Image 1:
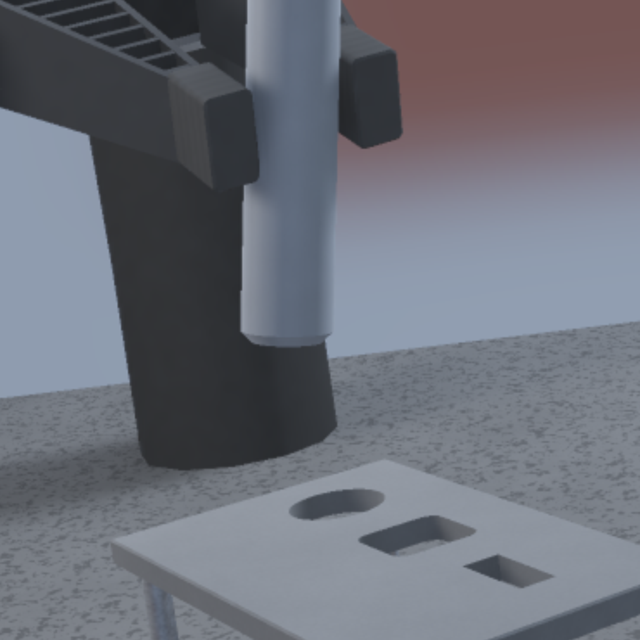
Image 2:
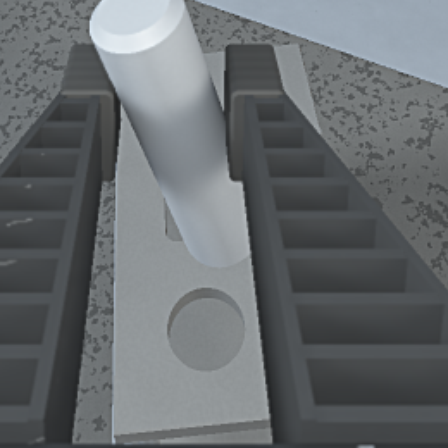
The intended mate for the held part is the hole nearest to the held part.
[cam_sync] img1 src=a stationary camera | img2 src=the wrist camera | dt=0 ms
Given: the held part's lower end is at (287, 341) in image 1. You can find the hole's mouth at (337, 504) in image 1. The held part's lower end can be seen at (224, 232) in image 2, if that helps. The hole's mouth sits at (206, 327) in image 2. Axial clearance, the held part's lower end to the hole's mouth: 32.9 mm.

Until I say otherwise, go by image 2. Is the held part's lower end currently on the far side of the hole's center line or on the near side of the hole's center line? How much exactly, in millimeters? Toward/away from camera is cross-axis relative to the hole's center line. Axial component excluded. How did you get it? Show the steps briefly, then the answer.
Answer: Image 2: leading end at (224, 232), hole at (206, 327)
Image 1: leading end at (287, 341), hole at (337, 504)
Let g be the gap along the axis, d the offset away from image 2's camera, and s the offset to the right in image 2
s ≈ 6.7 mm
In image 2 it looks 16.1 mm out along the axis: 0.44 g + 0.9 d - 0.03 s = 16.1
In image 1 it looks 30.2 mm out along the axis: 0.96 g - 0.25 d - 0.13 s = 30.2
Solving: g = 32.9 mm, d = 2.0 mm
Answer: Far side, 2.0 mm
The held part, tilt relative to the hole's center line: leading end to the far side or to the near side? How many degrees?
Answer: Near side, 1°
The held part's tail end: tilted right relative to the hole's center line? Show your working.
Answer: Leading end at (224, 232)
50 mm back along its center line: (161, 75)
If it were straight, that would be at (206, 70)
The difference has a component of 46.2 px left
At about 5.6 px/mm, that's 46.2 / 5.6 = 8.3 mm
Its tail end leans asin(8.3 / 50) = 10° that way, so its leading end points right
Answer: No
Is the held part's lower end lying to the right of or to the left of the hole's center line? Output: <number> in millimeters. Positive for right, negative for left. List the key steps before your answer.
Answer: Leading end at (224, 232), hole at (206, 327)
Gap along the axis ≈ 32.9 mm
Pushed straight in, it lands at (233, 314)
Its miss has a component of 28.9 px right
Scale that way ≈ 4.31 px/mm
Offset = 28.9 / 4.31 = 6.7 mm
Answer: 6.7
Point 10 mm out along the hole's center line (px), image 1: (330, 452)
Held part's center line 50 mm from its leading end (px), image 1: (292, 66)
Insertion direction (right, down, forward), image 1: [0.12, 0.99, 0.12]
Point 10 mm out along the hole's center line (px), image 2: (202, 304)
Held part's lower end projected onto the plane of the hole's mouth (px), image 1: (311, 516)
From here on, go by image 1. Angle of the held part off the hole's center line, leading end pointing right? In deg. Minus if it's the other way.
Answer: -9
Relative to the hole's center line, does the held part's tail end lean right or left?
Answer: Right
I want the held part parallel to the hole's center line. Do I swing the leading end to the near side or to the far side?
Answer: Far side
